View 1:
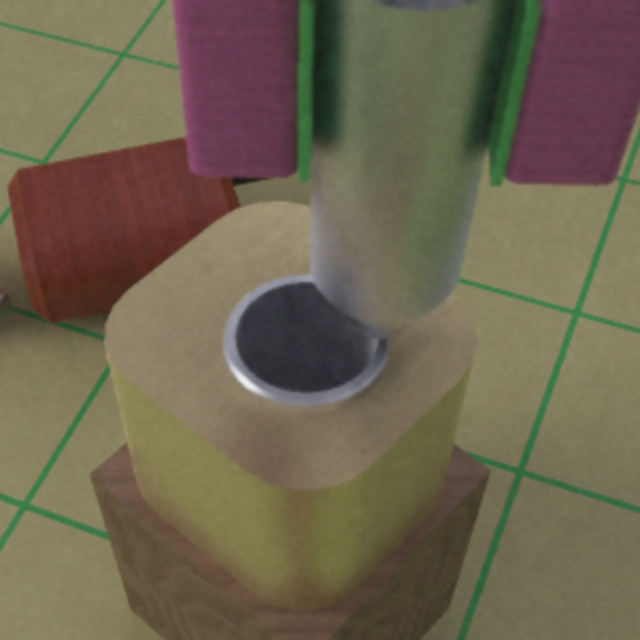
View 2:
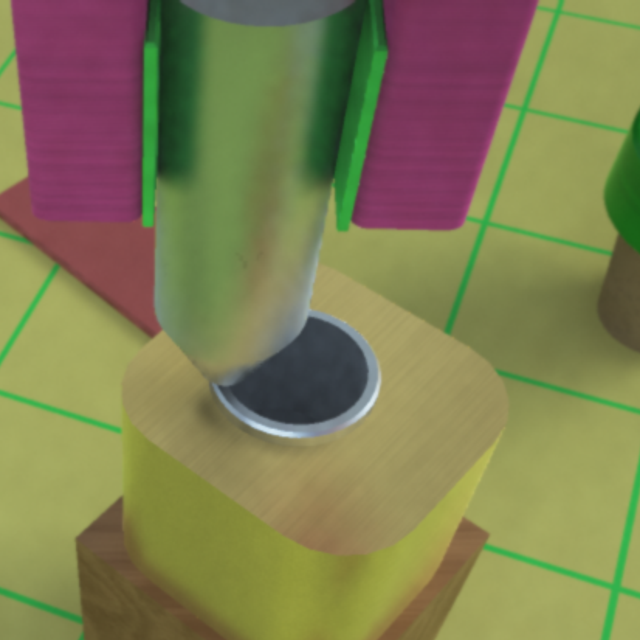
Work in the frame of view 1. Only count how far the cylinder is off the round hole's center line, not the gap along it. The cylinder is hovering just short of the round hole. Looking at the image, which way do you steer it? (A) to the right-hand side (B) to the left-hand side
B

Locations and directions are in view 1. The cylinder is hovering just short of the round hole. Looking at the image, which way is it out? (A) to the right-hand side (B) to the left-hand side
A

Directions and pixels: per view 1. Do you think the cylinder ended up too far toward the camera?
No
